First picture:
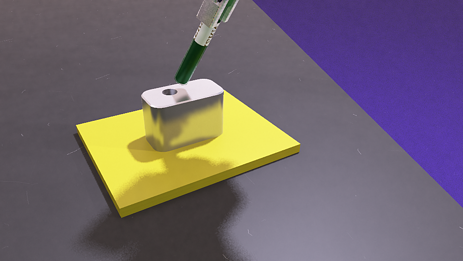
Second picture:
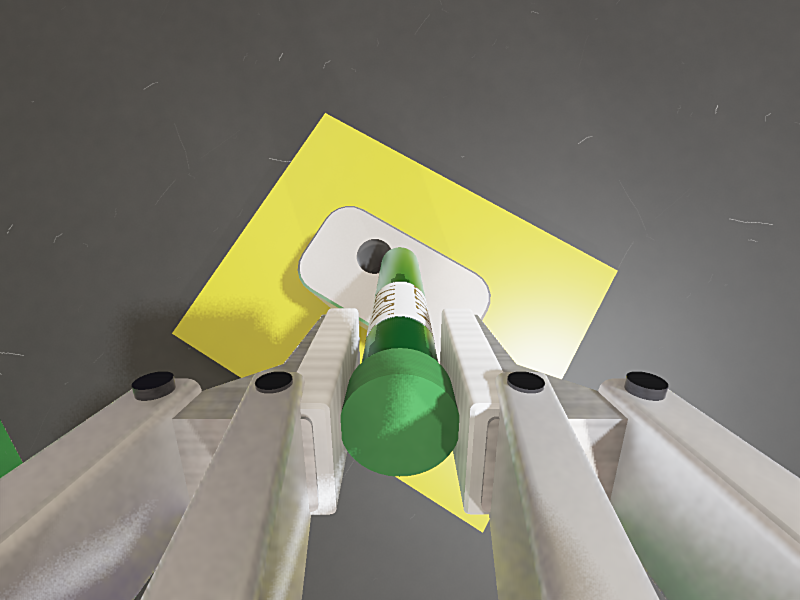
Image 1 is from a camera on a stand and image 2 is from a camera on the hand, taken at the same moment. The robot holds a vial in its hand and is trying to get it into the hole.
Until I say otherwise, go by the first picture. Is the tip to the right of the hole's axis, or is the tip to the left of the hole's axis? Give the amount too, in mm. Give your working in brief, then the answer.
Tip at [180, 80], hole at [169, 92]
Gap along the axis ≈ 9.6 mm
Pushed straight in, it lands at [181, 89]
Its miss has a component of 11.6 px to the right
Scale that way ≈ 1.0 px/mm
Offset = 11.6 / 1.0 = 11.6 mm
Answer: 11.6 mm right
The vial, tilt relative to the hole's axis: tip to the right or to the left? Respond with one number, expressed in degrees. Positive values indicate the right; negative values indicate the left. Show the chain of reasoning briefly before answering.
Tip at [180, 80]
50 mm back along its center line: [200, 41]
If it were straight, that would be at [178, 31]
The difference has a component of 21.4 px to the right
At about 1.08 px/mm, that's 21.4 / 1.08 = 19.8 mm
Its rear end leans asin(19.8 / 50) = 23° that way, so its tip points to the left
Answer: -23
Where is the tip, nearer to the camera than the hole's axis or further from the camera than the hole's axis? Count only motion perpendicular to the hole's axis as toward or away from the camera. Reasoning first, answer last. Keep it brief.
The first picture: tip at [180, 80], hole at [169, 92]
The second picture: tip at [399, 264], hole at [374, 256]
Let g be the gap along the axis, d the offset away from the first picture's camera, and s the offset to the right in the first picture
s ≈ 11.7 mm
In the first picture it looks 10.7 mm out along the axis: 0.91 g + 0.42 d - 0.01 s = 10.7
In the second picture it looks 8.8 mm across the axis (right is positive): 0.94 d + 0.35 s = 8.8
Solving: g = 9.6 mm, d = 5.0 mm
Answer: Further
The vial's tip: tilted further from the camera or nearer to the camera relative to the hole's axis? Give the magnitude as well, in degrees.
17° further
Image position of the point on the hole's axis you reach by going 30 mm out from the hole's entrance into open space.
[167, 63]
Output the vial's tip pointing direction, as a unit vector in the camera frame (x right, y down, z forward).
[-0.45, 0.64, 0.62]
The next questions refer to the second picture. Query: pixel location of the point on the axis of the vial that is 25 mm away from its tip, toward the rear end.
[399, 282]
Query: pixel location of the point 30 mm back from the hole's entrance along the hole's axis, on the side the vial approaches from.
[367, 231]
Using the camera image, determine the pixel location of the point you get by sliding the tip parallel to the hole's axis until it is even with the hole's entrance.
[400, 270]
